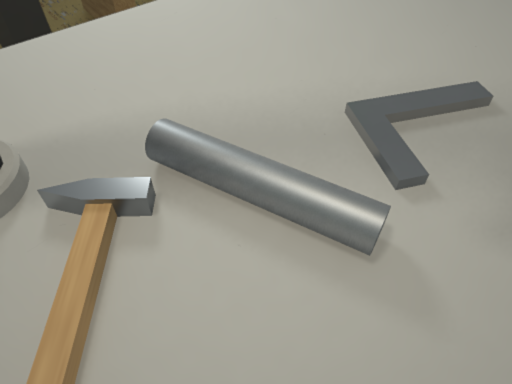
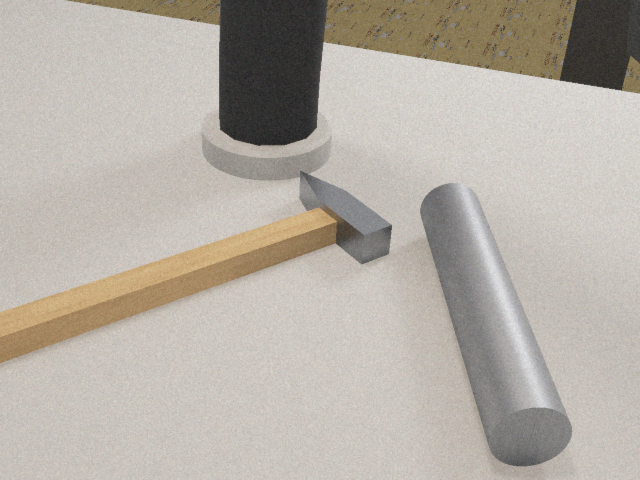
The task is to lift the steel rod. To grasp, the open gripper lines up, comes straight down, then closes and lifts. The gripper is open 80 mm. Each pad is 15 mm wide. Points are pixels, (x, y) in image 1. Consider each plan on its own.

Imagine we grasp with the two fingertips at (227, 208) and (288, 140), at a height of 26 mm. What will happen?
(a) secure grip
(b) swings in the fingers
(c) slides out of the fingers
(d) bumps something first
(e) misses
c

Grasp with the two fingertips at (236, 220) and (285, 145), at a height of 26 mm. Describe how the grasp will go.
It slips out of the fingers as they lift.
